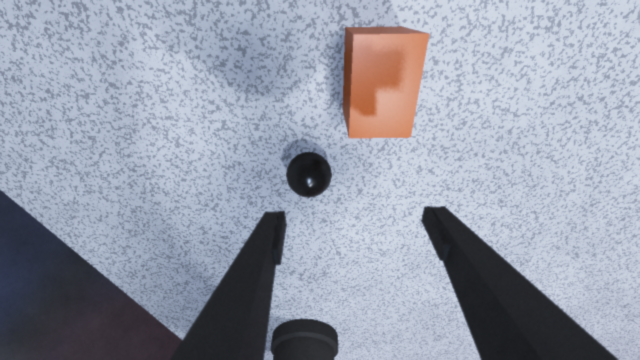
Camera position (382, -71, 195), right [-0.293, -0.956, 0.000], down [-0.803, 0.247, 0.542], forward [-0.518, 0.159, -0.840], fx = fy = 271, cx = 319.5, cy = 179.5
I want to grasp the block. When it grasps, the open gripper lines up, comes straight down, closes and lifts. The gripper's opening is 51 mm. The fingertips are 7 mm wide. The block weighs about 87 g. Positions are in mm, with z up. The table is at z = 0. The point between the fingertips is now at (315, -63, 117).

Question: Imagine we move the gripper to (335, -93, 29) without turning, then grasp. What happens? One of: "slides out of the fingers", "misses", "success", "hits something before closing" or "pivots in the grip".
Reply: success

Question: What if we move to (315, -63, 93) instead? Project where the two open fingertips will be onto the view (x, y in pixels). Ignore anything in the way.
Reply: (291, 182) and (405, 178)

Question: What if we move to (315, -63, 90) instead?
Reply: (292, 179) and (403, 175)
